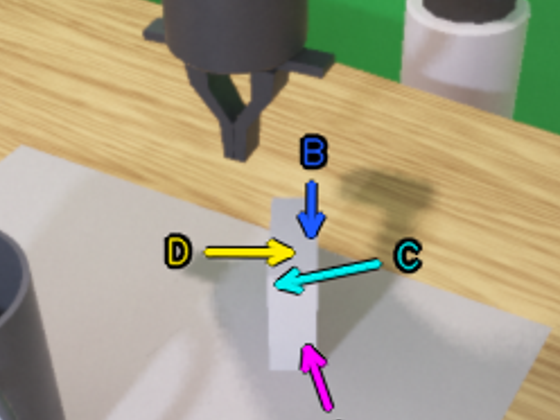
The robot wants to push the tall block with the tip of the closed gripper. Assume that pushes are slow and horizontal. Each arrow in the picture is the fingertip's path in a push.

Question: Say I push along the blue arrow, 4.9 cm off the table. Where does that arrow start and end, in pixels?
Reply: From [311, 184] to [311, 233]

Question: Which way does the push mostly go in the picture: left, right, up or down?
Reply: down

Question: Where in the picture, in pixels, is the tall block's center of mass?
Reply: [293, 283]

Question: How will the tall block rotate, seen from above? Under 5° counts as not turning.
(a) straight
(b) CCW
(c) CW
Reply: c
